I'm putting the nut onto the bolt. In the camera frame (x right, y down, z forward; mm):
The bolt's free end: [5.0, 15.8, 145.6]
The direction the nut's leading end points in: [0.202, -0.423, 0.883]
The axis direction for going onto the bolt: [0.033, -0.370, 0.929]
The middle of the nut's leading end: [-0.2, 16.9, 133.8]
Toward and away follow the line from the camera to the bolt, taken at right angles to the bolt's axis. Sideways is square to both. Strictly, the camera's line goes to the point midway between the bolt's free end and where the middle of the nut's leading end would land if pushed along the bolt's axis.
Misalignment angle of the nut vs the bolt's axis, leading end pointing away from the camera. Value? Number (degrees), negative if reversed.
-4
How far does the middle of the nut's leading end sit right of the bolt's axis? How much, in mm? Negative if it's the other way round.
-5
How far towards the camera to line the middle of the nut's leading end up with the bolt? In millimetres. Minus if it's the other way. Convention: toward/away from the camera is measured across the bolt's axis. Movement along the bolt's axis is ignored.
-3
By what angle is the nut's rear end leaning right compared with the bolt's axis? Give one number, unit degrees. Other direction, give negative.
-10
